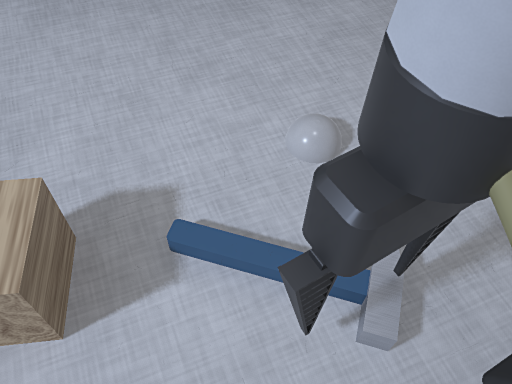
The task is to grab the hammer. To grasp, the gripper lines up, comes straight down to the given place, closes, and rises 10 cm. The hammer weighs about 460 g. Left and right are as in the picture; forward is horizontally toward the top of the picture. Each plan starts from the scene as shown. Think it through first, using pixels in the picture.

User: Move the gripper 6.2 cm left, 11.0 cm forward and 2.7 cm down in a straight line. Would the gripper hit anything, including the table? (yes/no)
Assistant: Path of the gripper's tip: [353, 300] to [268, 202]
Height above the table: 3.1 cm to 0.4 cm
After 6.6 cm, a finger hits the hammer at [260, 265].
Answer: yes

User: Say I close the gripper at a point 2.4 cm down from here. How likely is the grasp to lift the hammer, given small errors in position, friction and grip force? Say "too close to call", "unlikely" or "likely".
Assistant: Open fingertips: [303, 340] and [387, 286]
Their height above the table: 0.7 cm
Way in: a finger hits the hammer at [391, 273].
Answer: unlikely
